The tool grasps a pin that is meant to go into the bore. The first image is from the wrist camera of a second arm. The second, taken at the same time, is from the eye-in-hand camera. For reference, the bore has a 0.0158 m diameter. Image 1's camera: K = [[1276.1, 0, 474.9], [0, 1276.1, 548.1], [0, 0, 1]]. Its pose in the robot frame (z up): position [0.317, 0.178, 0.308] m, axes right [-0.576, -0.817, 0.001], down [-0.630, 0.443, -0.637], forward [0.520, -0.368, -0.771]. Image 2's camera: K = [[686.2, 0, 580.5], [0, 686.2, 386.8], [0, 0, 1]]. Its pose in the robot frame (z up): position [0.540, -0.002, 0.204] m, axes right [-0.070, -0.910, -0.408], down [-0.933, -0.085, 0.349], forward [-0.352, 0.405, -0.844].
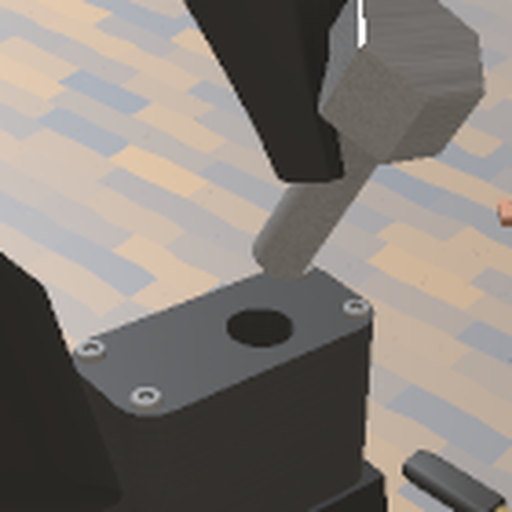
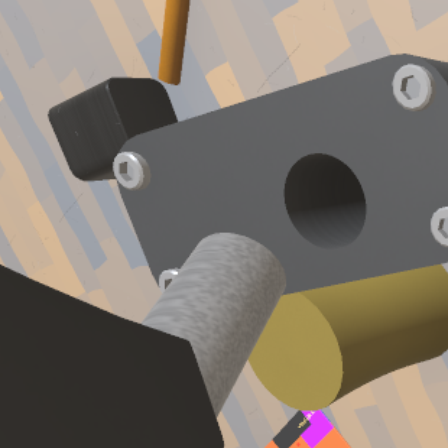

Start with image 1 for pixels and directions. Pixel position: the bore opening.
(260, 327)

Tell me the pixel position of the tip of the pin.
(279, 256)

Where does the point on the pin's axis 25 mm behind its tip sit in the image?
(327, 183)

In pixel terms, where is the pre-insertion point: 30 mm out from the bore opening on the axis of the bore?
(260, 211)

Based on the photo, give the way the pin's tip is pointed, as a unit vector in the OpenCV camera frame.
[-0.51, 0.42, 0.75]

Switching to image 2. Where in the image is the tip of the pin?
(241, 269)

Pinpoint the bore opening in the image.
(324, 202)

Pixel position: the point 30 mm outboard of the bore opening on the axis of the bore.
(185, 223)

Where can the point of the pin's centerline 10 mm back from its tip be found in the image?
(213, 315)

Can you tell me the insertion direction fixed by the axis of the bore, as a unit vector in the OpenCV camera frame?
[0.26, -0.34, 0.90]

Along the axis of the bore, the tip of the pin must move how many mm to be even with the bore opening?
22.8 mm

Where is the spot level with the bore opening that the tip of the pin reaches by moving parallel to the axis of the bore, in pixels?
(335, 246)

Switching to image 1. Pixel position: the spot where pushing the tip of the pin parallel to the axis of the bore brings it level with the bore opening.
(278, 343)

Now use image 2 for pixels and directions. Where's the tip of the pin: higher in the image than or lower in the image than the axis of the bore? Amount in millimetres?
7.3 mm lower

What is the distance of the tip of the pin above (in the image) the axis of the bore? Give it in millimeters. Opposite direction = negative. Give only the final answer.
-7.3

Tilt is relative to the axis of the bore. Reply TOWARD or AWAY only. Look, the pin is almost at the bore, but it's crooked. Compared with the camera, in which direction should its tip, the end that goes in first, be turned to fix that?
TOWARD

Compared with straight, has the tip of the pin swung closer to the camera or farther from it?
farther

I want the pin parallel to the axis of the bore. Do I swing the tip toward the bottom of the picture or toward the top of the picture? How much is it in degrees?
28° down

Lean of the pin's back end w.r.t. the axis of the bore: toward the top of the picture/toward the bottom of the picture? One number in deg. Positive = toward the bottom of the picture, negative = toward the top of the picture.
28
